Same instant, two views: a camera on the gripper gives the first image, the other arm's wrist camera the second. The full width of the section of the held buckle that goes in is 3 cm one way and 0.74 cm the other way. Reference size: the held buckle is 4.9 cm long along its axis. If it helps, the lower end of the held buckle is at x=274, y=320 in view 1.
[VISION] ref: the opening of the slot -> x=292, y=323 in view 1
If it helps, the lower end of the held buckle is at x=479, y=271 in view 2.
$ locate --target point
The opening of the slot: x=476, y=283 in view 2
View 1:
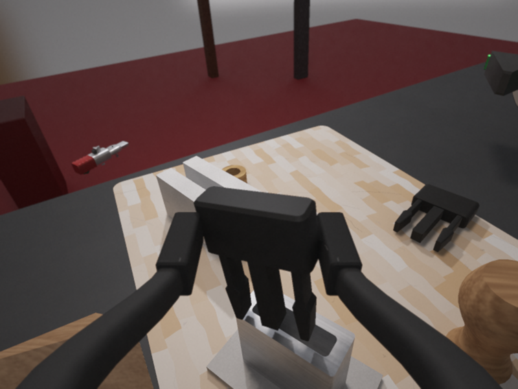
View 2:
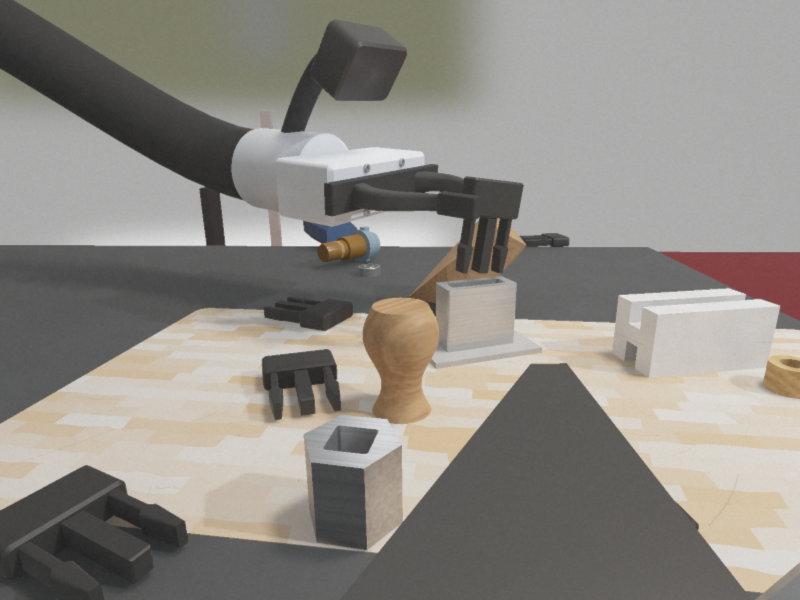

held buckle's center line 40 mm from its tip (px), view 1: x=255, y=225
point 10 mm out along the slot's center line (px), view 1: x=292, y=306
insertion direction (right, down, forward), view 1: [0.06, 0.81, 0.59]
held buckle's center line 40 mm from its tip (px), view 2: x=491, y=196
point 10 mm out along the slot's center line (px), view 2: x=476, y=264
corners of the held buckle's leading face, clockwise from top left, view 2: x=455, y=270, x=494, y=270, x=503, y=273, x=463, y=273
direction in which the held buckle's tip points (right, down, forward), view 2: [-0.12, 0.96, 0.27]
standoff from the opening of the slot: 4.6 mm
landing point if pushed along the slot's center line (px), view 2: x=479, y=280
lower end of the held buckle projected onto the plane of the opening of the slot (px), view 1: x=274, y=328

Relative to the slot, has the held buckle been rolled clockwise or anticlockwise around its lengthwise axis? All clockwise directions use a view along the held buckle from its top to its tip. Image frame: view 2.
anticlockwise

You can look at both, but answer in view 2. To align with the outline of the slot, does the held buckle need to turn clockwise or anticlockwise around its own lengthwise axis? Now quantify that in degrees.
clockwise, 11°

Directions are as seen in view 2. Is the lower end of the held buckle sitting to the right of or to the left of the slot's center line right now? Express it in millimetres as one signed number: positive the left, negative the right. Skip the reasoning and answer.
-1.5

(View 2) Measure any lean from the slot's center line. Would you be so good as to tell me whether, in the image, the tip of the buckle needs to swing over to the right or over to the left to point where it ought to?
It needs to swing 7° over to the right.

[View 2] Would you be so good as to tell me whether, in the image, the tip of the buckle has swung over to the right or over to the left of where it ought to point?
It has swung 7° over to the left.

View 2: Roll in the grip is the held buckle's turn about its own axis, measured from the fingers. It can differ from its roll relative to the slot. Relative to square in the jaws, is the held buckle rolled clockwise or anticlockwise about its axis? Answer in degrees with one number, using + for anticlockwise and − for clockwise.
-27

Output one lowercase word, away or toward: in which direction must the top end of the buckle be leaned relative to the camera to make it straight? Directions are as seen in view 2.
toward

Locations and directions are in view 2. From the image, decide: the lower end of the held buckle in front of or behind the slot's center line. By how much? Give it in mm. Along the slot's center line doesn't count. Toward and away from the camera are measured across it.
behind, 6.3 mm
